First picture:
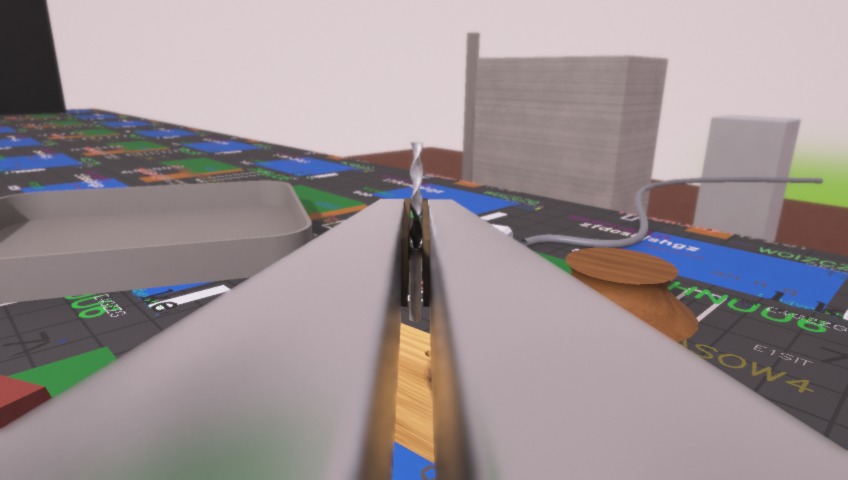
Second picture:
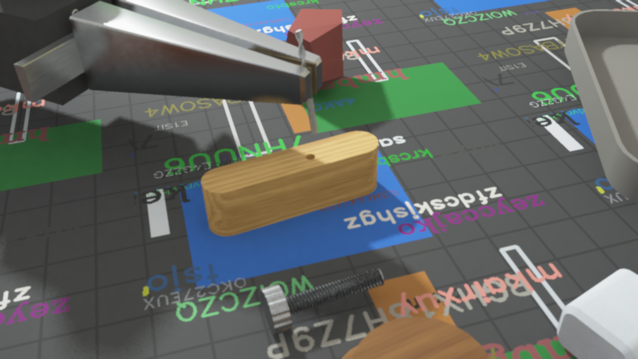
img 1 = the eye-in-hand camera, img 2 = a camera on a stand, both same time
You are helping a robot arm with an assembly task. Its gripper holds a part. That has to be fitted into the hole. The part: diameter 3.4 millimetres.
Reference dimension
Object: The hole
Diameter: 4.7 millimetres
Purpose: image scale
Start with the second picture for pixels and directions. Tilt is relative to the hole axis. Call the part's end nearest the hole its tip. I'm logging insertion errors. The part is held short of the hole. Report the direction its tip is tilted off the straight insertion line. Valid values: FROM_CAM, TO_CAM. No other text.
TO_CAM
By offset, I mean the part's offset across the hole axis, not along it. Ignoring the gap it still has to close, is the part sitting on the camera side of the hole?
No
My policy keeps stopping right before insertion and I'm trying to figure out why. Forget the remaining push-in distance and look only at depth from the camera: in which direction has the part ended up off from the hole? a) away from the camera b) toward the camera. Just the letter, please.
a
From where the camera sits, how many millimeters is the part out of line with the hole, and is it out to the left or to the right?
3 mm, to the right
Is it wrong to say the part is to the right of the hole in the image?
No
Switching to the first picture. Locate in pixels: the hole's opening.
(433, 353)
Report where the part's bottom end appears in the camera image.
(415, 319)
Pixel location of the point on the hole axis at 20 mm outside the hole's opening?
(434, 290)
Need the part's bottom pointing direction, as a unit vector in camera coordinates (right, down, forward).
[-0.01, 0.91, 0.41]
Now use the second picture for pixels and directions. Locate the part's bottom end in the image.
(314, 132)
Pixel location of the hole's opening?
(310, 156)
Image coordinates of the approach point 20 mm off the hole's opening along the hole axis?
(308, 122)
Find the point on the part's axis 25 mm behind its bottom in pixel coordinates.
(307, 86)
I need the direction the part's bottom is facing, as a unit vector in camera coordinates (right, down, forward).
[0.13, 0.81, 0.56]
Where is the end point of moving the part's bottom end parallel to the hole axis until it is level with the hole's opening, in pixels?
(315, 150)
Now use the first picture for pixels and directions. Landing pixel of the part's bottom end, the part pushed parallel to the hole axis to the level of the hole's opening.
(414, 353)
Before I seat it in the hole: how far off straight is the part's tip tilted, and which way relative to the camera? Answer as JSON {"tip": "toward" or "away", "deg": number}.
{"tip": "away", "deg": 6.9}
